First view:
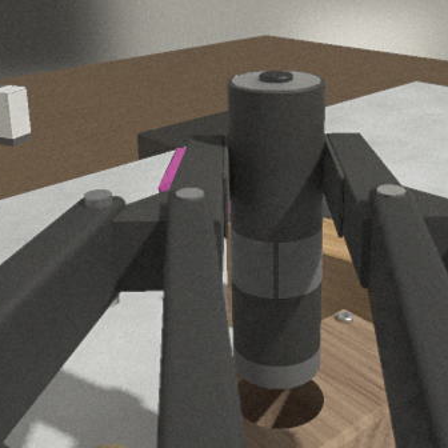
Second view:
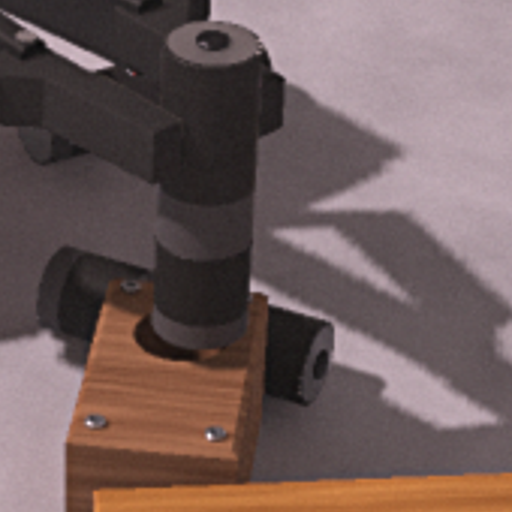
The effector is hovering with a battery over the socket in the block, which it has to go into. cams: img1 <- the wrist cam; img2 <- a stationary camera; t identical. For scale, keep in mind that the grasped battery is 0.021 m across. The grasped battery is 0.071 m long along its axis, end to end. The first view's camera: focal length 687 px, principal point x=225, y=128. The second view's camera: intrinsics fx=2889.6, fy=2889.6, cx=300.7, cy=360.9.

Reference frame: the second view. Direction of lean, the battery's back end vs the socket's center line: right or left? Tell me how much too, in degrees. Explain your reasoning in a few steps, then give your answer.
Lower end at x=200, y=324
50 mm back along its center line: x=209, y=127
If it were straight, that would be at x=209, y=127
The difference has a component of 0.0 px left
At about 4.75 px/mm, that's 0.0 / 4.75 = 0.0 mm
Its back end leans asin(0.0 / 50) = 0° that way
Answer: 0°
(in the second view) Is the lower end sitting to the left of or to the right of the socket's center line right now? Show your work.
Lower end at x=200, y=324, socket at x=181, y=334
Gap along the axis ≈ 5.6 mm
Pushed straight in, it lands at x=199, y=345
Its miss has a component of 18.1 px right
Scale that way ≈ 4.51 px/mm
Offset = 18.1 / 4.51 = 4.0 mm
Answer: right
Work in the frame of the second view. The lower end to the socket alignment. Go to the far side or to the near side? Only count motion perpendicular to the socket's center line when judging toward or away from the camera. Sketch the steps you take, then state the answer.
The second view: lower end at x=200, y=324, socket at x=181, y=334
The first view: lower end at x=276, y=362, socket at x=278, y=397
Let g be the gap along the axis, d the offset away from the second view's camera, and s the offset to the right in the second view
s ≈ 4.0 mm
In the second view it looks 2.4 mm out along the axis: 0.83 g + 0.56 d = 2.4
In the first view it looks 7.8 mm out along the axis: 0.79 g - 0.46 d + 0.4 s = 7.8
Solving: g = 5.6 mm, d = -3.9 mm
Answer: far side
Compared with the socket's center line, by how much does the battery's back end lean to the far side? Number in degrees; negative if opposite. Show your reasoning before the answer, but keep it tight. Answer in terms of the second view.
If it were straight, the battery would be seen about 56° from end-on
It's seen about 56° from end-on
Its back end leans 56 - 56 = 0°
Answer: 0
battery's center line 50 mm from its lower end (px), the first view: x=276, y=168
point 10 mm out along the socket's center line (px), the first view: x=278, y=360
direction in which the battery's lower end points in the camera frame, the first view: [0.02, 0.96, 0.28]
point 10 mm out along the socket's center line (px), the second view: x=183, y=296
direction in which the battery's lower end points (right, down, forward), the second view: [-0.06, 0.82, 0.56]
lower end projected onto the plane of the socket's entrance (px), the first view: x=276, y=381
